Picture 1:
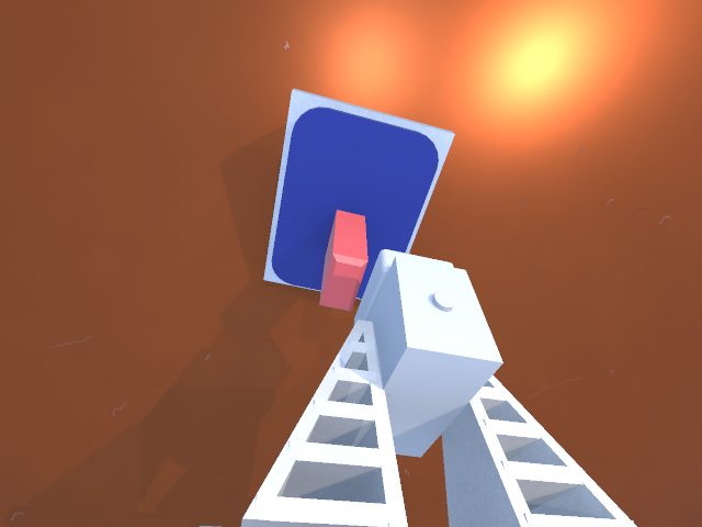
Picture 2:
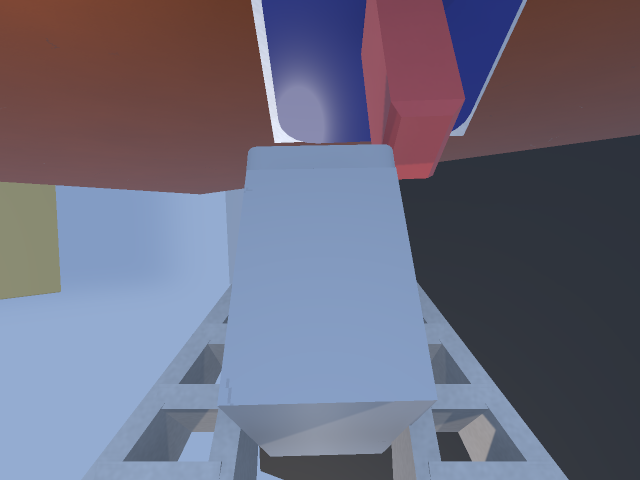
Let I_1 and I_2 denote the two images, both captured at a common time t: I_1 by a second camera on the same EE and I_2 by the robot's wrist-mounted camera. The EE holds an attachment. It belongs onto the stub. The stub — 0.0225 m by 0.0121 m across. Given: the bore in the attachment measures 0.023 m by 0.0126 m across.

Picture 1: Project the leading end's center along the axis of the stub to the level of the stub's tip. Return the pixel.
[397, 281]

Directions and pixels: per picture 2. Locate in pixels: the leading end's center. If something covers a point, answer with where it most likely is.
[321, 207]

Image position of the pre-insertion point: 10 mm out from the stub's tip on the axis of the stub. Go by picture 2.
[423, 198]

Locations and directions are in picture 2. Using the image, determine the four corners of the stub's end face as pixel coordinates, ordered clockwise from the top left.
[401, 117], [453, 115], [427, 178], [385, 179]

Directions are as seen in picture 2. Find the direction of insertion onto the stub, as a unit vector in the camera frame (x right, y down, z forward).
[-0.05, -0.91, 0.41]

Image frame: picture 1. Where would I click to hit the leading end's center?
[400, 294]

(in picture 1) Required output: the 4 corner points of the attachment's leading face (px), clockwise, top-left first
[381, 247], [454, 262], [415, 332], [352, 321]

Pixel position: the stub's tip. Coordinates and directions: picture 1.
[342, 286]

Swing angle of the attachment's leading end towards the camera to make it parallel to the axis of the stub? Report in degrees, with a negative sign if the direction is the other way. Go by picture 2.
7.8

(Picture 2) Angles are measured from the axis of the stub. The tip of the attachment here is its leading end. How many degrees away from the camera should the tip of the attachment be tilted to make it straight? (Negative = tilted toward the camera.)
-7.8°

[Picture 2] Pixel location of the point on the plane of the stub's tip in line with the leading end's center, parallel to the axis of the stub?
[319, 175]

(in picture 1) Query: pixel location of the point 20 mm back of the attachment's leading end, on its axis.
[406, 344]

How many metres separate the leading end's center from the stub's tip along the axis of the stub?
0.0072 m

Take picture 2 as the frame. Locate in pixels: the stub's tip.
[415, 151]

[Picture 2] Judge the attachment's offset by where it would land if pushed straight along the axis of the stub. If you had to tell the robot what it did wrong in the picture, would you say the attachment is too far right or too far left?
I'd say it's too far left.

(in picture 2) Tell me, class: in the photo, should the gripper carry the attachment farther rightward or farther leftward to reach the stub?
It should carry it farther rightward.

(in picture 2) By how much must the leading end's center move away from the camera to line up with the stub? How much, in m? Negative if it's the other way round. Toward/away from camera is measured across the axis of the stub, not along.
-0.0040

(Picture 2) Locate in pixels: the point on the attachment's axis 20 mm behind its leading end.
[323, 305]

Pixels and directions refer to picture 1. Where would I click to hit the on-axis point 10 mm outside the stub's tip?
[341, 305]

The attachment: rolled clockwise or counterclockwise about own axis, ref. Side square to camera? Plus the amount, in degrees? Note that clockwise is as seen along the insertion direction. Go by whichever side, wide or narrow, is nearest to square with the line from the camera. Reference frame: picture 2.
0.4° clockwise

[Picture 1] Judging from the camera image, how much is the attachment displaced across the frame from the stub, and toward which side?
19.0 mm toward the right

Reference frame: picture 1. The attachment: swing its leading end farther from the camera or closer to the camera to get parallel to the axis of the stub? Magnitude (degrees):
7.7° farther

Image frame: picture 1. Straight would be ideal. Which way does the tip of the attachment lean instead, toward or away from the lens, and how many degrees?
Toward the lens, 7.7°
